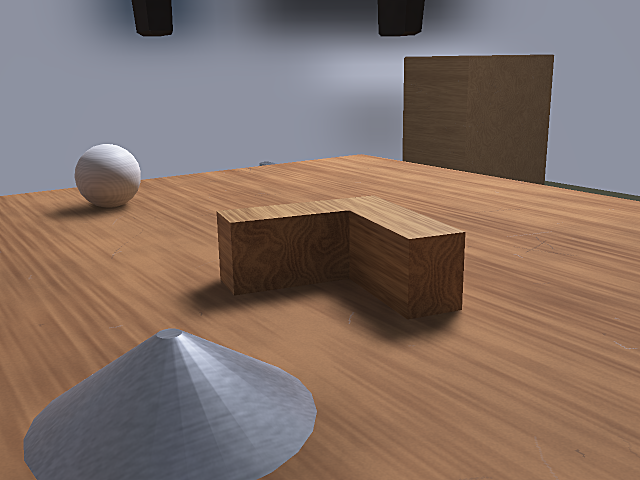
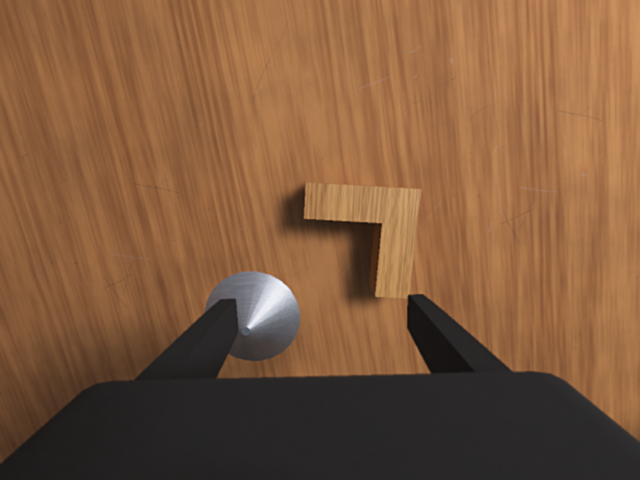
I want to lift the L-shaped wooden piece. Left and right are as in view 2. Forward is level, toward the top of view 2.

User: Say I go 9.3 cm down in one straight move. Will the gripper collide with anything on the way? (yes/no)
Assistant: yes
